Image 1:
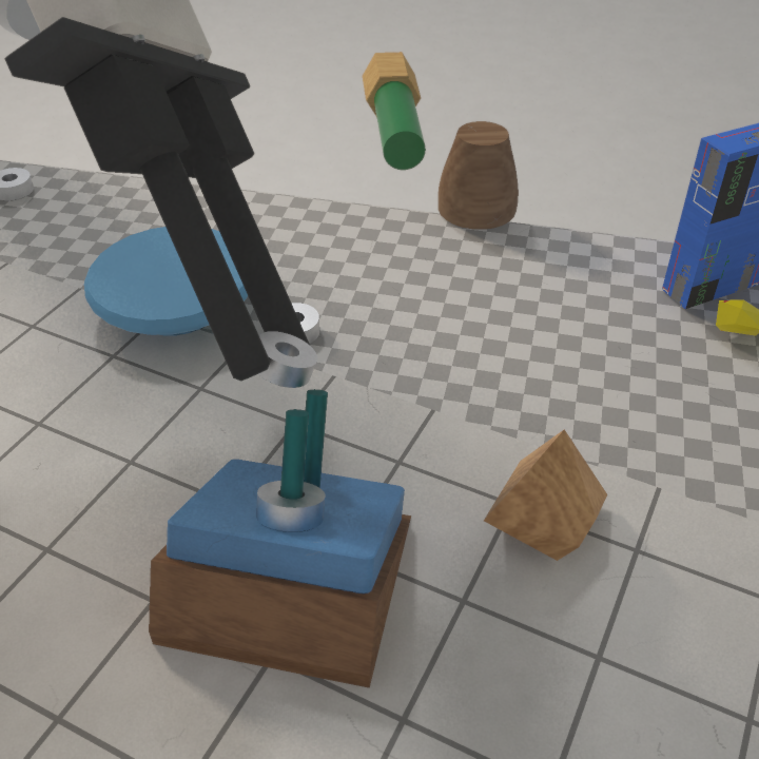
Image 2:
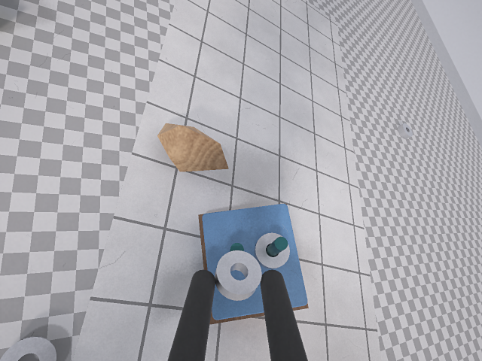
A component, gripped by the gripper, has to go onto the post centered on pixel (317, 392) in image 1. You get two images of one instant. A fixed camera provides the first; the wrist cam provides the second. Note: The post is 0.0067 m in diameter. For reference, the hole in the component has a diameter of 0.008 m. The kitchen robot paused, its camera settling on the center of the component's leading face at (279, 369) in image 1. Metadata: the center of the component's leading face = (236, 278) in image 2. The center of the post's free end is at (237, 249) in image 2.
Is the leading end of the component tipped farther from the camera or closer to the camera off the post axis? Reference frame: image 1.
farther
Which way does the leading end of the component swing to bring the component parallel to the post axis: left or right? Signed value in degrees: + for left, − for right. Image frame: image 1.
-15
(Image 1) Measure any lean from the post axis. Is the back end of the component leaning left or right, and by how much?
Right, 15°
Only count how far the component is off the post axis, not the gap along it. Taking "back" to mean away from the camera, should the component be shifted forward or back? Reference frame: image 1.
forward
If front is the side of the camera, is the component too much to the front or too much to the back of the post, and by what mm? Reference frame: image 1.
Too much to the back, 5.9 mm.
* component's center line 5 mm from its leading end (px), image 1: (284, 356)
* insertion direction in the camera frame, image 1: [-0.09, 0.96, 0.27]
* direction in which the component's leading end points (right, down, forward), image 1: [-0.37, 0.81, 0.46]
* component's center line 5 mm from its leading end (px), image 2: (238, 274)
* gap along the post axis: 4.8 mm
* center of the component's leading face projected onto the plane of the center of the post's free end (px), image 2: (235, 278)
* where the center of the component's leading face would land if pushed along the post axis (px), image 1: (278, 384)
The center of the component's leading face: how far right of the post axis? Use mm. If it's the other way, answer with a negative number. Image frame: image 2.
-0.6
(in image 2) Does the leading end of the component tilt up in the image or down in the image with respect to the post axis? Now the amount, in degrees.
down, 20°
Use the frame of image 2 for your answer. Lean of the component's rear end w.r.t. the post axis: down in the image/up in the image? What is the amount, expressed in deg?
up, 20°
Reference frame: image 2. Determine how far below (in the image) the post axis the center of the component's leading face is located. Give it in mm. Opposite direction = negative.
13.6
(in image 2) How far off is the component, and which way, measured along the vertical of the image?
13.6 mm toward the bottom
